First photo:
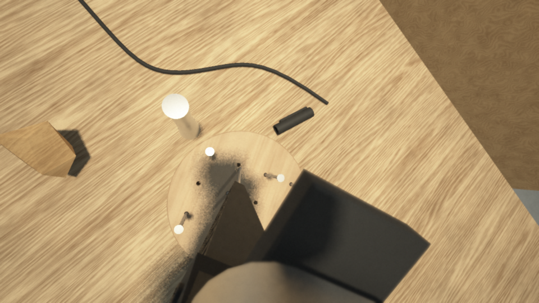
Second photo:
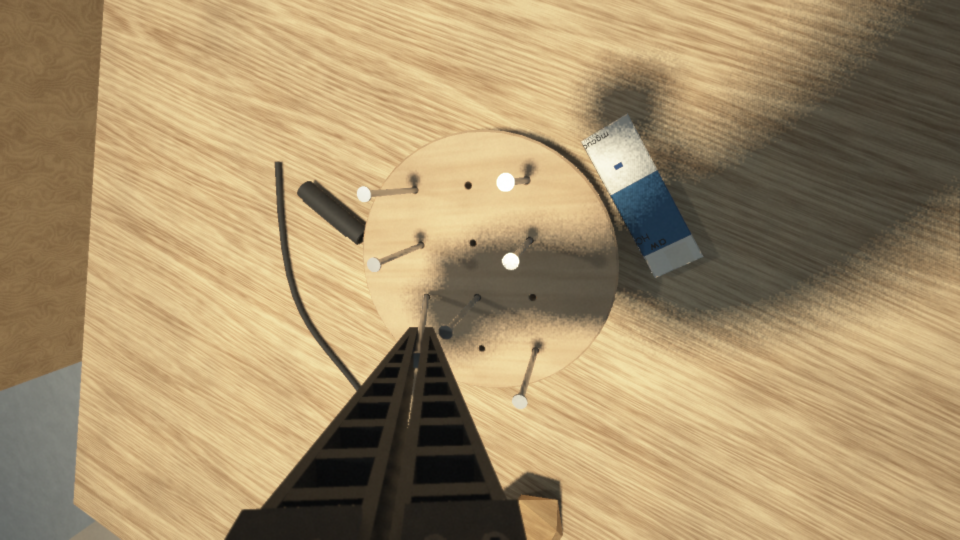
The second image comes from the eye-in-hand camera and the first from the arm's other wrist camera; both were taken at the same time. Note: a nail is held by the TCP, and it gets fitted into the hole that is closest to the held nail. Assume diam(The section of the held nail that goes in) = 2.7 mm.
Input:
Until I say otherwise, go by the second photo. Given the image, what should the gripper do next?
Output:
Swing the nail's tail end 20° to the left, pivoting on its tip. Shift the nail 1.0 mm to the left and 2.2 mm toward the bottom of the picture. Then push it straight in.

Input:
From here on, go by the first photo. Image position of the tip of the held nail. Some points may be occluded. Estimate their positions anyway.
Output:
[240, 166]

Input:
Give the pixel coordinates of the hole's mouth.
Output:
[238, 164]

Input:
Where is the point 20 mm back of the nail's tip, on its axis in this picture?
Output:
[239, 174]

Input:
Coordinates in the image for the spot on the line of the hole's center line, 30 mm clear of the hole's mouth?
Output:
[243, 165]

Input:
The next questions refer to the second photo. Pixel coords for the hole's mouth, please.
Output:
[426, 297]

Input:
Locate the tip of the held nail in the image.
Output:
[426, 294]

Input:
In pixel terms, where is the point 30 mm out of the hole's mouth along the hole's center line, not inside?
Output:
[400, 317]

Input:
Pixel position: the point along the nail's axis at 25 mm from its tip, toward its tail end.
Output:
[424, 312]

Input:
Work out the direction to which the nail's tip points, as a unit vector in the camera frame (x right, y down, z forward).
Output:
[-0.07, -0.25, 0.97]

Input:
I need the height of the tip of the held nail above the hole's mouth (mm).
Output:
2.4

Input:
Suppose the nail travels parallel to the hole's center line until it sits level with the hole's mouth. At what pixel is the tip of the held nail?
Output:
[428, 293]

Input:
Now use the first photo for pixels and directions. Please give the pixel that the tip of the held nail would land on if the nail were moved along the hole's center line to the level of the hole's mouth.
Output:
[240, 166]
